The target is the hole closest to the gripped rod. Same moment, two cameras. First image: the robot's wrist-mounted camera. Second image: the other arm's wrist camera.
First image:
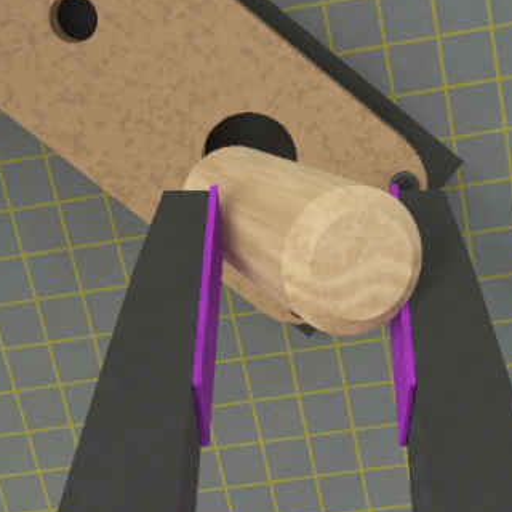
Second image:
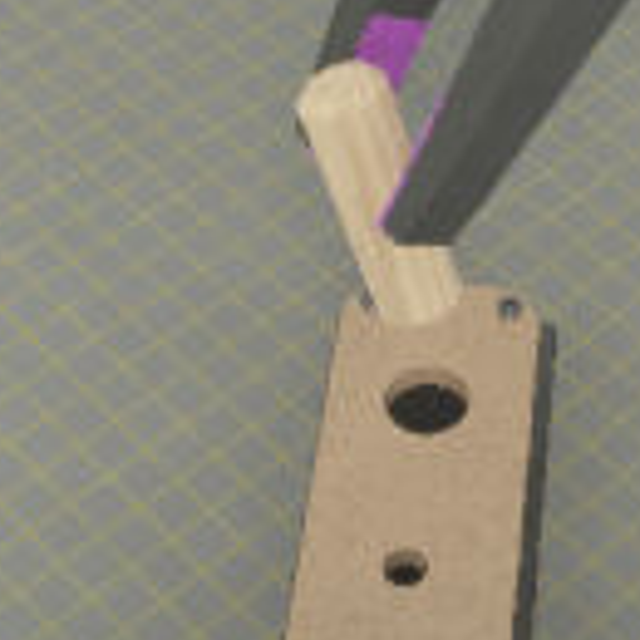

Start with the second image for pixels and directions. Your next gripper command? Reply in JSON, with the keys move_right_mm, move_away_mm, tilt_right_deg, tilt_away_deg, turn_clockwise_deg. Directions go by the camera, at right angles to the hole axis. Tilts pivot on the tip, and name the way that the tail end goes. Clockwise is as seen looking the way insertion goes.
{"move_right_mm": 0.0, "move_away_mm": 1.2, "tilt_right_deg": 16, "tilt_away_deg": -15, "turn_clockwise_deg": 0}
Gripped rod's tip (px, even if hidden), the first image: (230, 198)
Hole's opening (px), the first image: (249, 159)
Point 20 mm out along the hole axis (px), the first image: (241, 191)
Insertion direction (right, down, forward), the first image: [0.00, -0.20, 0.98]
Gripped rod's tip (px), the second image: (423, 308)
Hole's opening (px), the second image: (426, 400)
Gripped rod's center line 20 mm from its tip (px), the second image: (384, 206)
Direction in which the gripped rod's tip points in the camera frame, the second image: [0.31, 0.69, 0.65]
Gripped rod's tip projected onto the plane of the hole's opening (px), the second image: (426, 405)
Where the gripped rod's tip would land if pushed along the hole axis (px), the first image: (243, 155)
